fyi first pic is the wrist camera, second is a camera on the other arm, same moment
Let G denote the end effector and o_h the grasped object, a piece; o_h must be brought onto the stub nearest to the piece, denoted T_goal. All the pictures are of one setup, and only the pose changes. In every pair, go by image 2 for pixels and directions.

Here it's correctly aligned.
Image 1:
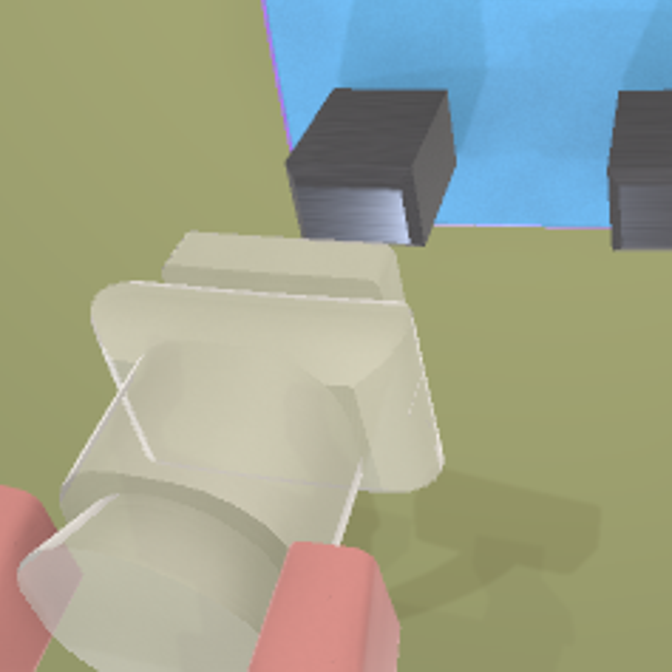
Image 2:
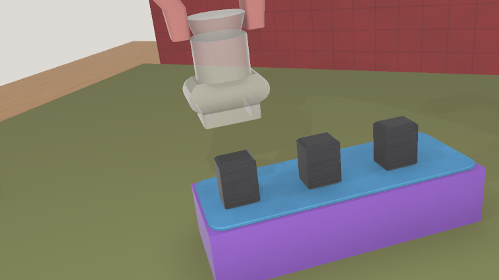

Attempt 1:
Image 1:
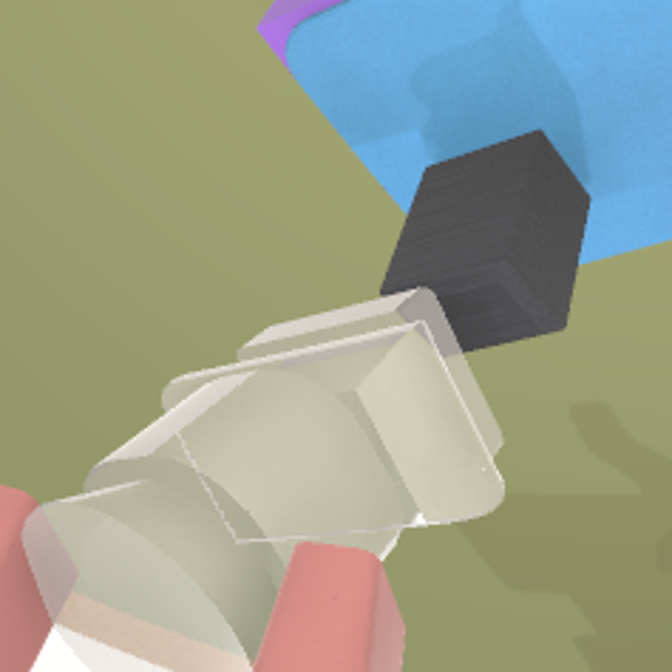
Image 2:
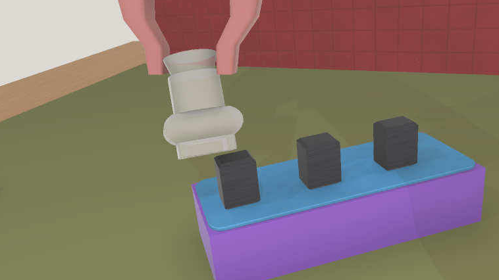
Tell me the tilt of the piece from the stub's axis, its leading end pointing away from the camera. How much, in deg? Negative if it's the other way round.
-26
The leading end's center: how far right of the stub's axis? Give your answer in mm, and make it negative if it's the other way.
-16
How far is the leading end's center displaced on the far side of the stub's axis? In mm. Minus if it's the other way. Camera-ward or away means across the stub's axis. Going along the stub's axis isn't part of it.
-5
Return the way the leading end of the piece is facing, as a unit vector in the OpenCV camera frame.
[0.17, 0.98, -0.09]

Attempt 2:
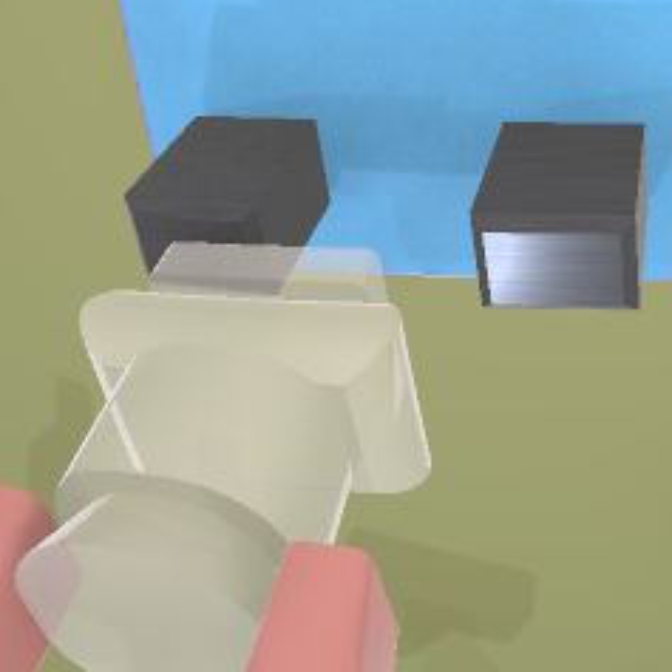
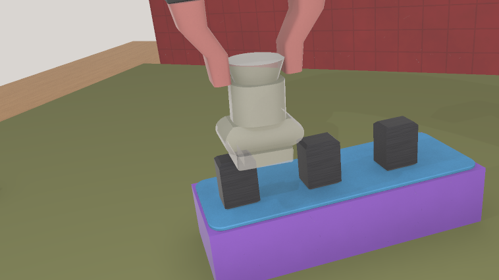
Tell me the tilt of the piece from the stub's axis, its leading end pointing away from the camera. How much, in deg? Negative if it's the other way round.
-1
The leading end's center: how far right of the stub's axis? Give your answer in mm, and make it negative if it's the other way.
16
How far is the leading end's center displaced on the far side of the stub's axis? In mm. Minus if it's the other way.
-7
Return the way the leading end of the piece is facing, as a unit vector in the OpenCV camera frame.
[0.07, 0.93, 0.35]

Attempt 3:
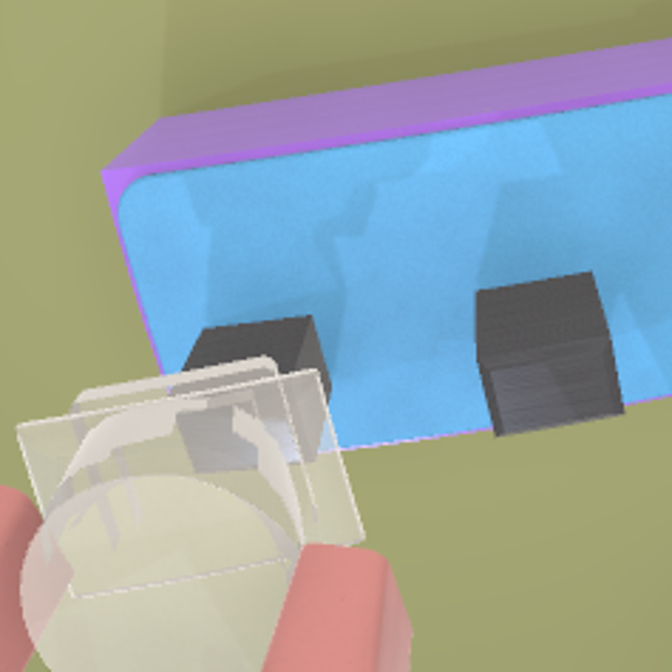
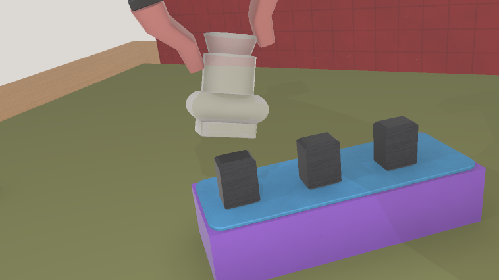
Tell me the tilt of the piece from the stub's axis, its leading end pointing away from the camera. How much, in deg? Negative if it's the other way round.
-16
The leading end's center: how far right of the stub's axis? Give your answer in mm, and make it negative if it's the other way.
-4
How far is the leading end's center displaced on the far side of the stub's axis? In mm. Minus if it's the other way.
5
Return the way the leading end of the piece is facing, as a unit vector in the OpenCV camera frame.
[-0.07, 0.99, 0.08]

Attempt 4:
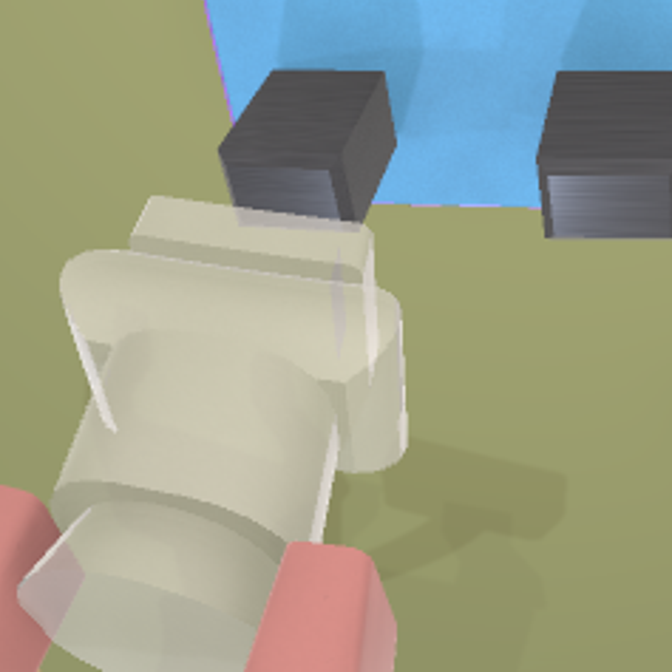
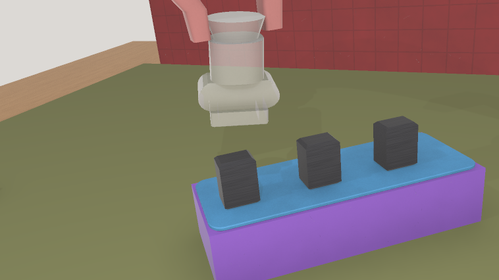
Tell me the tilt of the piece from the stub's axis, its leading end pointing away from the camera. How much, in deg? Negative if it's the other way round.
3
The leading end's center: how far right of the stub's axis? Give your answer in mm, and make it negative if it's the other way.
6
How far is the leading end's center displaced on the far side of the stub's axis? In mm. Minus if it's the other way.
5
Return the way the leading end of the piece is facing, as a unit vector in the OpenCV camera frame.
[0.03, 0.92, 0.40]

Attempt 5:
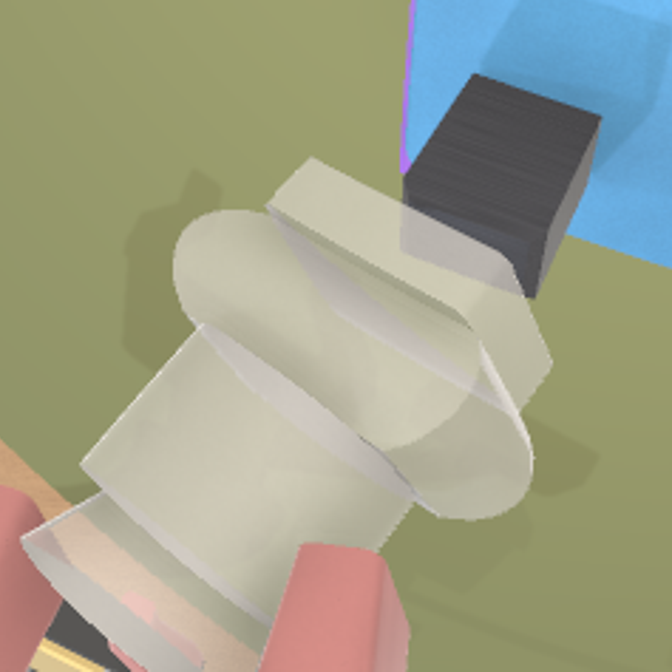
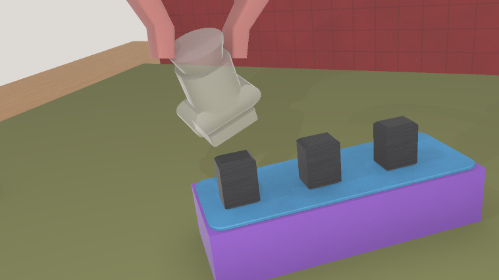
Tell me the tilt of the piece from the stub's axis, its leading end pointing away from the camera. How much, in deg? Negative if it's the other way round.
18
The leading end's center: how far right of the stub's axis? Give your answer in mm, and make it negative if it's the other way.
-2
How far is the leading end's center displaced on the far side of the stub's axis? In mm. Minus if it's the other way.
15
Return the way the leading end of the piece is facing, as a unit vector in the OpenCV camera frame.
[0.28, 0.73, 0.62]
